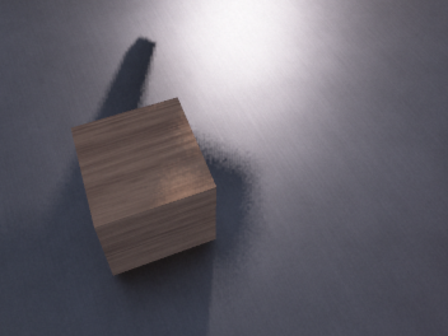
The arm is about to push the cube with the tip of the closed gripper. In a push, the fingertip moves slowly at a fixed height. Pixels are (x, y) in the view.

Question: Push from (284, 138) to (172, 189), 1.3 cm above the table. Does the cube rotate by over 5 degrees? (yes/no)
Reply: no
